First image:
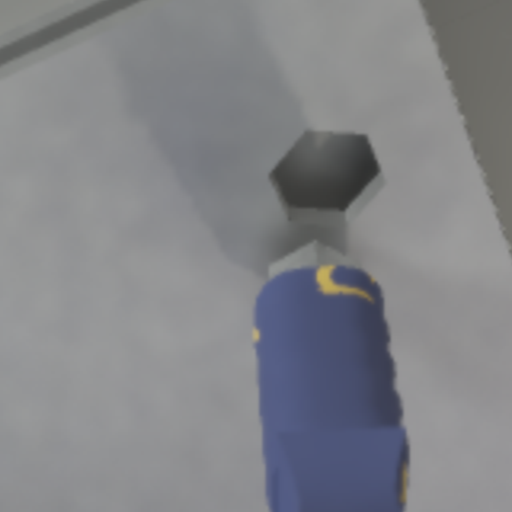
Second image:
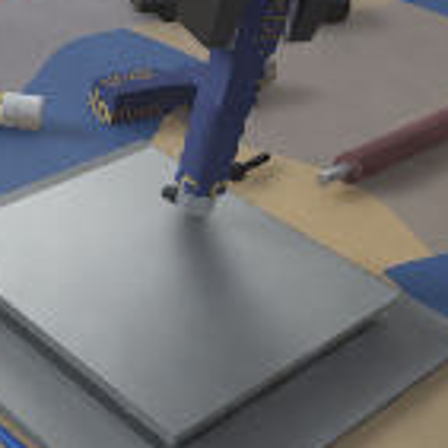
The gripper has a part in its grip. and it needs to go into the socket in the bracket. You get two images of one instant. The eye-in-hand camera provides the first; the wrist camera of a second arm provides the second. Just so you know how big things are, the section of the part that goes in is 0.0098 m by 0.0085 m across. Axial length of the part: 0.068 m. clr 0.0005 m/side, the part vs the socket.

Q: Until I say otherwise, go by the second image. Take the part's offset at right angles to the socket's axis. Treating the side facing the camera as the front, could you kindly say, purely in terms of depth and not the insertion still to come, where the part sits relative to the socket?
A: In front of it

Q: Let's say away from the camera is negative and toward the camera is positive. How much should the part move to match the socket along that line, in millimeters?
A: -8 mm

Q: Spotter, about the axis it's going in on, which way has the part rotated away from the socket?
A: Clockwise

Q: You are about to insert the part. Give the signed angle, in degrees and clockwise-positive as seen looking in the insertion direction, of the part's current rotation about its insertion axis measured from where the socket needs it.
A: +21.3°
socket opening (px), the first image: (327, 179)
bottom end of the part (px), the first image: (313, 283)
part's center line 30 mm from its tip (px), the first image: (337, 481)
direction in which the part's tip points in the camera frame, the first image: [0.06, -0.69, 0.72]
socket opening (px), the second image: (179, 194)
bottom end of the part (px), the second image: (194, 206)
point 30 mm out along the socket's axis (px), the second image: (206, 91)
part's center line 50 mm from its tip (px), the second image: (245, 19)
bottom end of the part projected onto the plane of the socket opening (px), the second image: (191, 214)
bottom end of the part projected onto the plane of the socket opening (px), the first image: (311, 268)
